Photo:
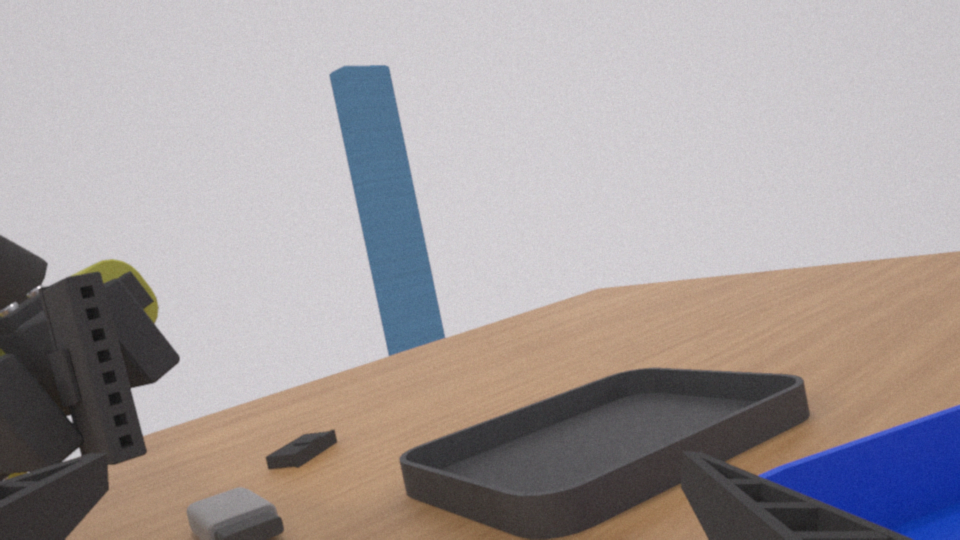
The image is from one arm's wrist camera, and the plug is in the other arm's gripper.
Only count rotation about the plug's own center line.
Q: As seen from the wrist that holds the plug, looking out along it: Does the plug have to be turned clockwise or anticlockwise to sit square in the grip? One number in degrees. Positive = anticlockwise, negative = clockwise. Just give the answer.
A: -24
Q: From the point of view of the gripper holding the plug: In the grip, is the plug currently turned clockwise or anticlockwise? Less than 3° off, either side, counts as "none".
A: anticlockwise
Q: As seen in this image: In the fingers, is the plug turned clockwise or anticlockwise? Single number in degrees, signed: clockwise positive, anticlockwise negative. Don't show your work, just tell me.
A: 24
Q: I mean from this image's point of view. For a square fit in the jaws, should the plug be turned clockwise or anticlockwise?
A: anticlockwise
